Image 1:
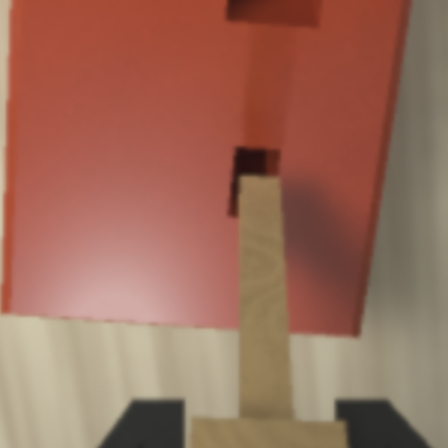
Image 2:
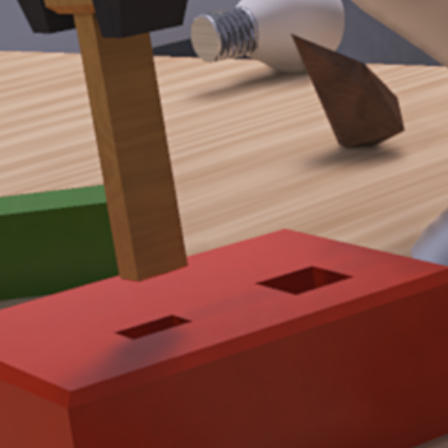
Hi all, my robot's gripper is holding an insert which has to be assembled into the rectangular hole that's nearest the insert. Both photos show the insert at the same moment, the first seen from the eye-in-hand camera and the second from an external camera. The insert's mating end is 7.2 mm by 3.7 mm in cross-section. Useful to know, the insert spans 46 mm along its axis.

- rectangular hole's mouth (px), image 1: (253, 183)
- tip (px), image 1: (258, 208)
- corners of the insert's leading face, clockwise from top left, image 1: (239, 175), (279, 176), (277, 241), (238, 240)
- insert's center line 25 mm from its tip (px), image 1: (263, 401)
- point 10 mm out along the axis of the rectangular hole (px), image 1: (259, 242)
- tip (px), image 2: (154, 273)
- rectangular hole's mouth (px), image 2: (153, 326)
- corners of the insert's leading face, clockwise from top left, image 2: (120, 279), (170, 264), (188, 266), (138, 282)
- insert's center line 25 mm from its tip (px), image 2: (118, 61)
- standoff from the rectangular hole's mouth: 6 mm
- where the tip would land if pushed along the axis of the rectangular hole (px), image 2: (162, 324)
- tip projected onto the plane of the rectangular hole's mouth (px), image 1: (255, 173)

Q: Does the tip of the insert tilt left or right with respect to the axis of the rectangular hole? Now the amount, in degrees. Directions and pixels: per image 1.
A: right, 2.5 degrees

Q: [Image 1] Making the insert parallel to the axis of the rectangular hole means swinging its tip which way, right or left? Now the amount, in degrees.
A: left, 2.5 degrees

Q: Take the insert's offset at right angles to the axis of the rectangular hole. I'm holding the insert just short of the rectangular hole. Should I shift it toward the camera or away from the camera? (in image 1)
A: I should shift it away from the camera.

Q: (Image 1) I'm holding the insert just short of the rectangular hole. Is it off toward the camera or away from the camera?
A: It's off toward the camera.

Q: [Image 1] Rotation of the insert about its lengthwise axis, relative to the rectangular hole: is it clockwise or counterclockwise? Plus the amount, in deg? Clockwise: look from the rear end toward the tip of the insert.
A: counterclockwise, 4.6 degrees

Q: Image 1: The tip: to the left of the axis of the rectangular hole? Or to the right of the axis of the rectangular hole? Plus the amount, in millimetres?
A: 0 mm

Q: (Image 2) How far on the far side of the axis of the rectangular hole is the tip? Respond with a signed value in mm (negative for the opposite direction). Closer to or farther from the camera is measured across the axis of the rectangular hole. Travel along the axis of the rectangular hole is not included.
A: 1
